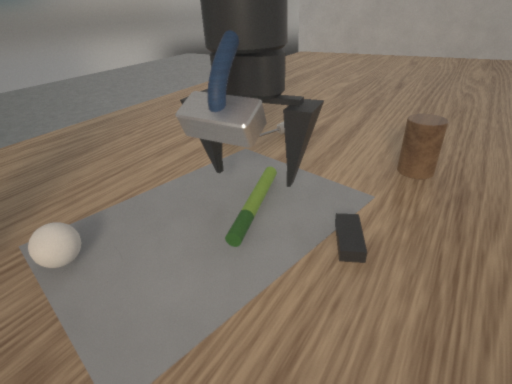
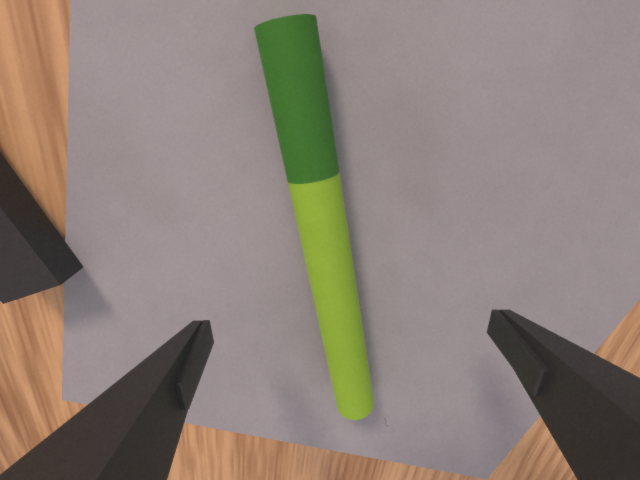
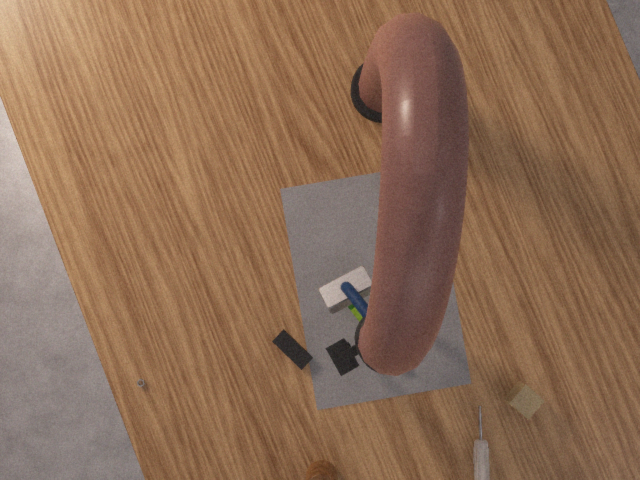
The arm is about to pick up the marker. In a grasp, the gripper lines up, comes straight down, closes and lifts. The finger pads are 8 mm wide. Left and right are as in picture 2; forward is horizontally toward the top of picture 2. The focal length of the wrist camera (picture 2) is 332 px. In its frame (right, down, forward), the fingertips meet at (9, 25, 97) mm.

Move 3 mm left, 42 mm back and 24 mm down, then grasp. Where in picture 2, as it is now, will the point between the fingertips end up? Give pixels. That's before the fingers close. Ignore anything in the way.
(333, 369)

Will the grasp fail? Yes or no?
No

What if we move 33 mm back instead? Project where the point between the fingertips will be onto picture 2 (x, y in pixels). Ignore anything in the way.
(347, 404)
